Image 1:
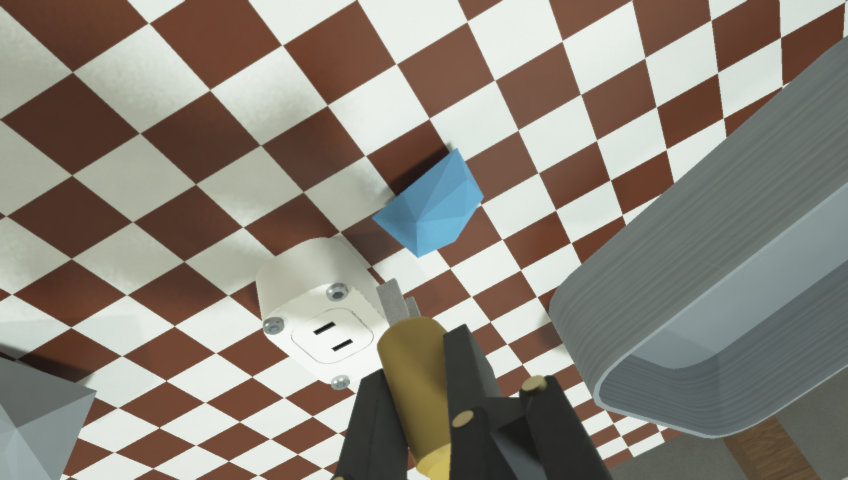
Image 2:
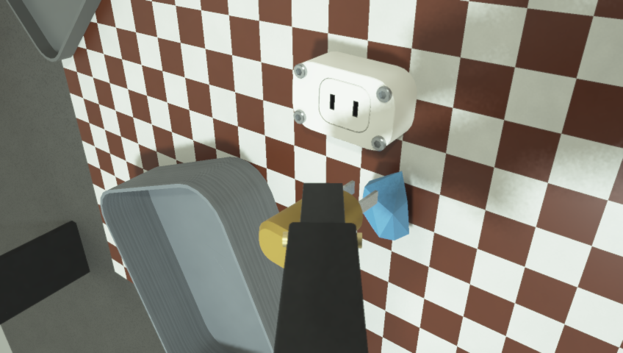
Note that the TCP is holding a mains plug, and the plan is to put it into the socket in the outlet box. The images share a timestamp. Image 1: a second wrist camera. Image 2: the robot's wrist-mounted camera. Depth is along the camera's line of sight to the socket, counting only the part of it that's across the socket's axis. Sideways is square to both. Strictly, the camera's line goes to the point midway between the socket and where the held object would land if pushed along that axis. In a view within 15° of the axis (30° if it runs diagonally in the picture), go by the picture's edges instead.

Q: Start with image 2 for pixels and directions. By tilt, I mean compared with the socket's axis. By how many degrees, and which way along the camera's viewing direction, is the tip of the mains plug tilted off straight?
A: 3° toward the camera
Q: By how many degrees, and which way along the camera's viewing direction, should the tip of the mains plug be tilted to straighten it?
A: 3° away from the camera
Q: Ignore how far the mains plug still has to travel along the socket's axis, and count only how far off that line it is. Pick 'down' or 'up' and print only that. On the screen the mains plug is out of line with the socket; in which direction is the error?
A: down
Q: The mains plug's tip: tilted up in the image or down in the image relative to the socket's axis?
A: Down
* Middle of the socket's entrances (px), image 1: (333, 337)
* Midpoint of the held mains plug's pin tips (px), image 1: (395, 292)
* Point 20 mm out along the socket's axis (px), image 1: (345, 386)
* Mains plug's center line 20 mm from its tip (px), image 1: (415, 347)
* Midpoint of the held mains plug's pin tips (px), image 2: (365, 191)
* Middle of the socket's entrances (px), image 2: (343, 105)
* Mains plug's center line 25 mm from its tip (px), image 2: (329, 214)
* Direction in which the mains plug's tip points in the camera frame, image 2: [0.66, -0.37, 0.65]
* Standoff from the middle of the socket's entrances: 13.6 mm
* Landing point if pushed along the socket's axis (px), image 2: (380, 179)
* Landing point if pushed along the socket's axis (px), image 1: (383, 259)
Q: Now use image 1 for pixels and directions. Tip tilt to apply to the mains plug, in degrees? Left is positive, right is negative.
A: -2°
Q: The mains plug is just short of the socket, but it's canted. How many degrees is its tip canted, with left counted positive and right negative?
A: +2°
